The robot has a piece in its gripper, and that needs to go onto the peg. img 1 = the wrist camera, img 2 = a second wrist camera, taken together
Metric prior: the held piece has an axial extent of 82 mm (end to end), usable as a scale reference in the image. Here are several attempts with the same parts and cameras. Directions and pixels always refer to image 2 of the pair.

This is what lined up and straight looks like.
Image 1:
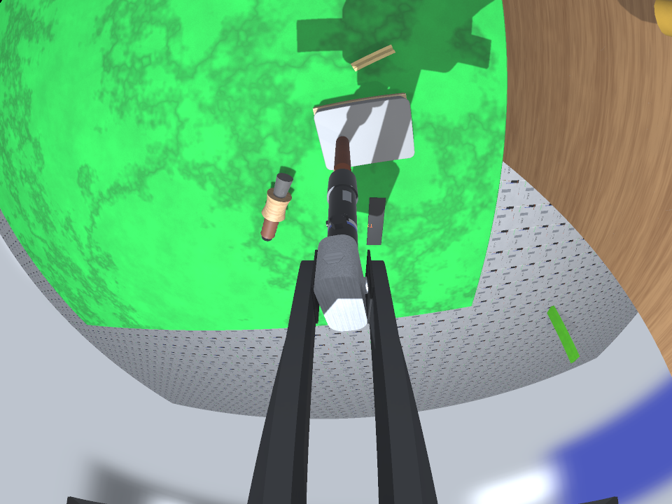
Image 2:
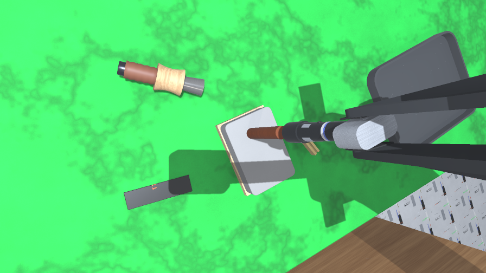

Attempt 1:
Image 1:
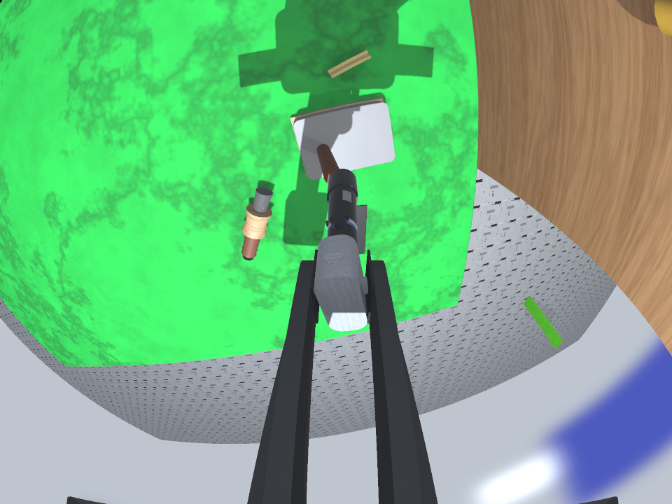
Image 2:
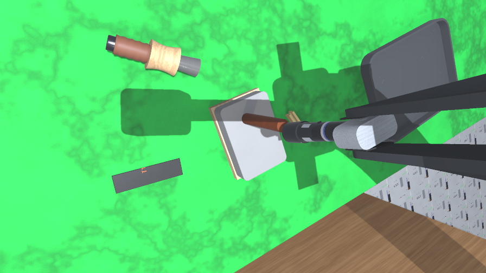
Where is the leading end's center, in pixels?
[290, 132]

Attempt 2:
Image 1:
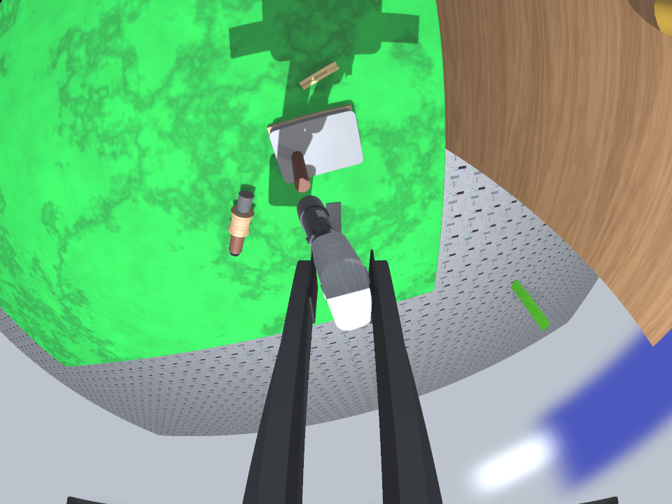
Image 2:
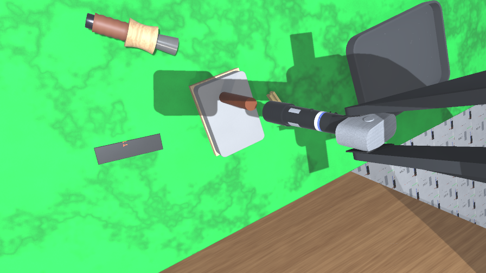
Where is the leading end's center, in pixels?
[270, 111]

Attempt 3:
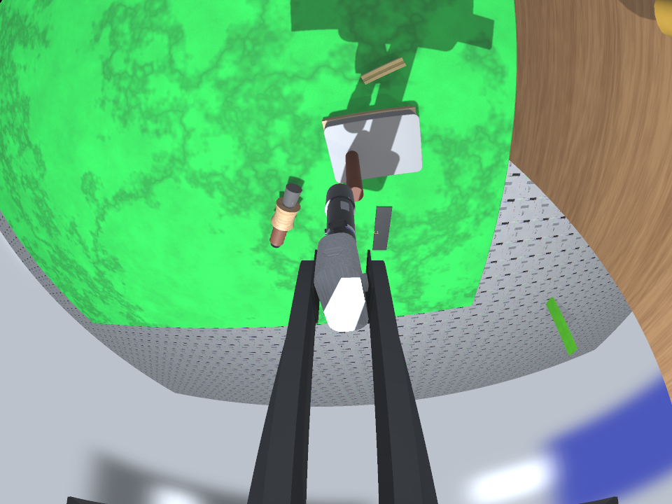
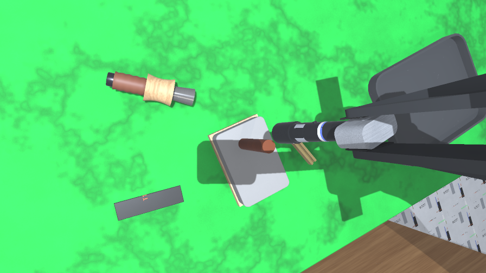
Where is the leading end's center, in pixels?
[280, 133]

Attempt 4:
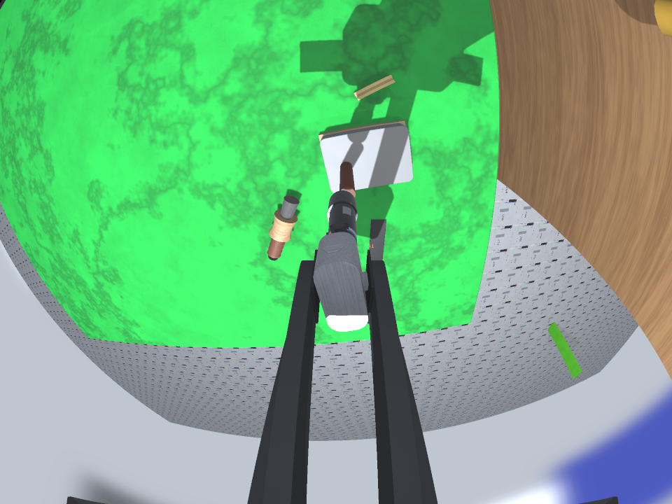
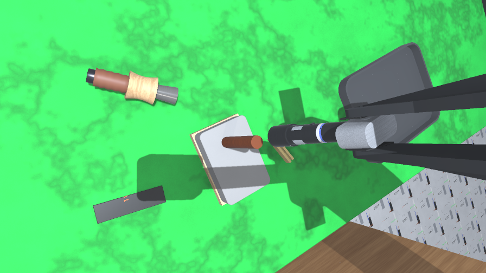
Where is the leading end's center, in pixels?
[275, 136]
